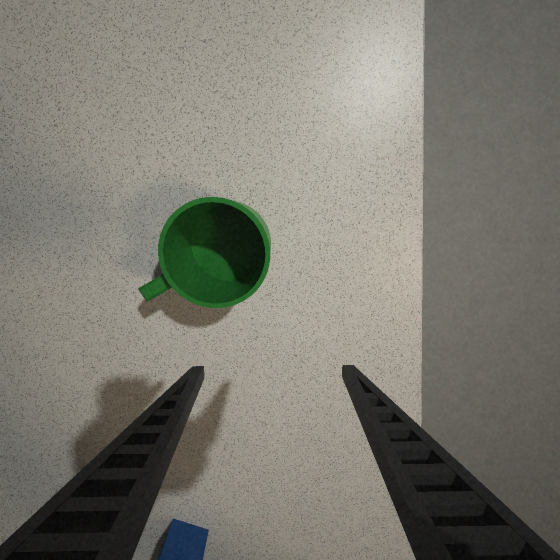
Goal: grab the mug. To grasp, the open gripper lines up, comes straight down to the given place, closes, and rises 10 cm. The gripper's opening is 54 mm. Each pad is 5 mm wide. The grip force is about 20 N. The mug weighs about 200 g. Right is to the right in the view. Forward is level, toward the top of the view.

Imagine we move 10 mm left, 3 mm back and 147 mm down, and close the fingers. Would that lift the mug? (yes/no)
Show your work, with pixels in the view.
Open fingertips: [228, 291] and [293, 291]
Their height above the table: 47 mm
Way in: a finger hits the mug at [221, 302].
Answer: no

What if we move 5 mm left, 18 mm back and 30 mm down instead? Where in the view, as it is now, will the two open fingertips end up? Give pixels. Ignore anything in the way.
[207, 377] and [317, 376]
